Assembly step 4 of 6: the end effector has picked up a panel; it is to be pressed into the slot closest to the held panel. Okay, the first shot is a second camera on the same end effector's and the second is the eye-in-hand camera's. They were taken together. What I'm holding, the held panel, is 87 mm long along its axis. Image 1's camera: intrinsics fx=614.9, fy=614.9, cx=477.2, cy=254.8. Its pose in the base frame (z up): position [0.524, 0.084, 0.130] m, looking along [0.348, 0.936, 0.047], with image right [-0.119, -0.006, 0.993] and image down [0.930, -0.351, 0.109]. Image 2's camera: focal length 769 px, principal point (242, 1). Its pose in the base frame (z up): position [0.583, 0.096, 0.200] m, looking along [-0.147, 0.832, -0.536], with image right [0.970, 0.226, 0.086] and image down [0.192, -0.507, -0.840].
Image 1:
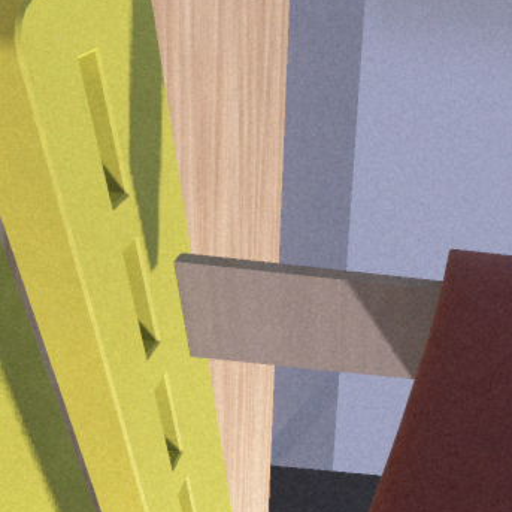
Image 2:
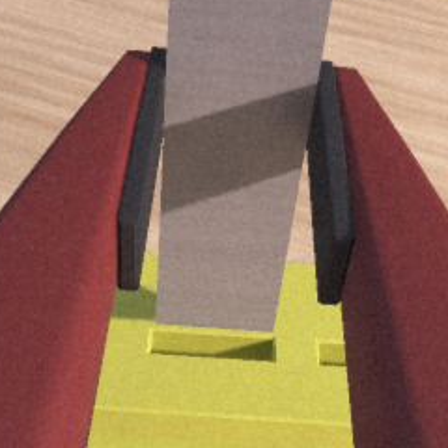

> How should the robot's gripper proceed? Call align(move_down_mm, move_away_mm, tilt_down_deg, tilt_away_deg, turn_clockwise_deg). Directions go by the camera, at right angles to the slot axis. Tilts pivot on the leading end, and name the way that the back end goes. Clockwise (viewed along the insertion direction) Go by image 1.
align(-0.3, 0.4, 0, 0, 0)
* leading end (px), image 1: (184, 306)
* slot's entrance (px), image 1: (143, 300)
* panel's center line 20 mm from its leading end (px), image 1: (312, 320)
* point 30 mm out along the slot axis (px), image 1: (334, 320)
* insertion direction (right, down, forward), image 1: [-0.99, -0.11, -0.05]
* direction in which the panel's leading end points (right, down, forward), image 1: [-0.99, -0.11, -0.05]
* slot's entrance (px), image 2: (212, 344)
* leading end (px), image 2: (214, 322)
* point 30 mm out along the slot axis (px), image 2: (225, 220)
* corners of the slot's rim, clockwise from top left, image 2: (152, 329), (273, 337), (273, 359), (149, 351)
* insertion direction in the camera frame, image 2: [-0.09, 0.84, 0.54]
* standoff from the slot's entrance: 7 mm
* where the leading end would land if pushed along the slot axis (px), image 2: (212, 346)
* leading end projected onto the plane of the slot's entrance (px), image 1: (141, 302)
